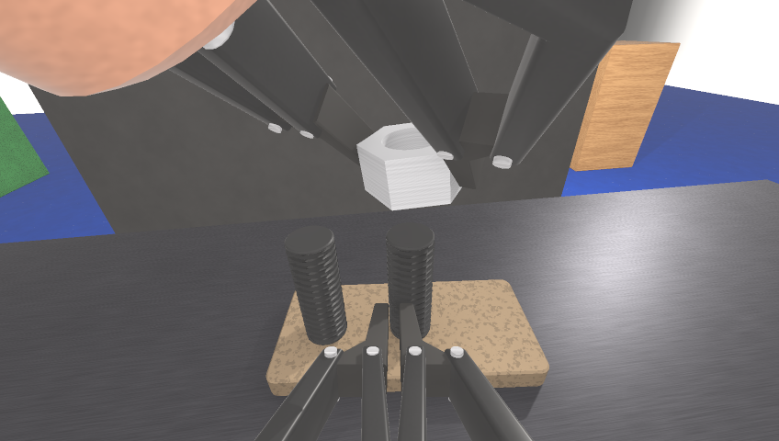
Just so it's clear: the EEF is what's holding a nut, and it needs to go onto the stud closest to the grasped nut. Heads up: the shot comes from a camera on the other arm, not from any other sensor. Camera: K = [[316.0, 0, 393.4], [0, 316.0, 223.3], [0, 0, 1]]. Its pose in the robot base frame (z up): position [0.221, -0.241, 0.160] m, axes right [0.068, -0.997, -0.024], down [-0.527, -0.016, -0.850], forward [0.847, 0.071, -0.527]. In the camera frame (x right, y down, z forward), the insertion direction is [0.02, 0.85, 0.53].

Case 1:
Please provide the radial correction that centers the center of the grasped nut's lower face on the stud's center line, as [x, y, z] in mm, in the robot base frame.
[1.2, 2.7, 0.0]
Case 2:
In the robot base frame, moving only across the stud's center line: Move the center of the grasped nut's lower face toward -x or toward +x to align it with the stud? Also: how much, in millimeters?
1.2 mm +x
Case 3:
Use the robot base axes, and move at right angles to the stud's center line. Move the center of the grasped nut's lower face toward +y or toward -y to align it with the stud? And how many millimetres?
2.7 mm +y
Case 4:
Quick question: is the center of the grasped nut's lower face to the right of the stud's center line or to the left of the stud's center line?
Right
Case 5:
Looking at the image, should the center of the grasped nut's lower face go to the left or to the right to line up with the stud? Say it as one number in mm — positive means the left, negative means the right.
+2.7
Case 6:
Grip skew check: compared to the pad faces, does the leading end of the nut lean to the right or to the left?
Right
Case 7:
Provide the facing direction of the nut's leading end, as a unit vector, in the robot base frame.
[0.05, -0.09, -0.99]
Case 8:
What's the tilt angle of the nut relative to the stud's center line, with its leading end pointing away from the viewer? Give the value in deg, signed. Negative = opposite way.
+3
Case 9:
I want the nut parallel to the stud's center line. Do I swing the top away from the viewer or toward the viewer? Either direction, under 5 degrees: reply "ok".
ok
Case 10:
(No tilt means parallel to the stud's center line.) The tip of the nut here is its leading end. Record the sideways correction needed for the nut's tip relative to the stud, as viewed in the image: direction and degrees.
Left, 5°
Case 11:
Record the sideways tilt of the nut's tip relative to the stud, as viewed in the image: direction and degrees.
Right, 5°
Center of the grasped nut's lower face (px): (416, 184)
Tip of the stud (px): (410, 234)
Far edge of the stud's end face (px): (410, 222)
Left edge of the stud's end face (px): (387, 234)
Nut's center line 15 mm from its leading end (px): (413, 150)
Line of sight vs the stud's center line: 56 degrees
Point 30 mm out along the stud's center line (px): (410, 175)
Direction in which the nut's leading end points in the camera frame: [0.12, 0.82, 0.56]
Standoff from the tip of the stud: 26.5 mm
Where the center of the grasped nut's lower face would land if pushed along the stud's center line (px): (415, 235)
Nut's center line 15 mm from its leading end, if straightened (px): (417, 150)
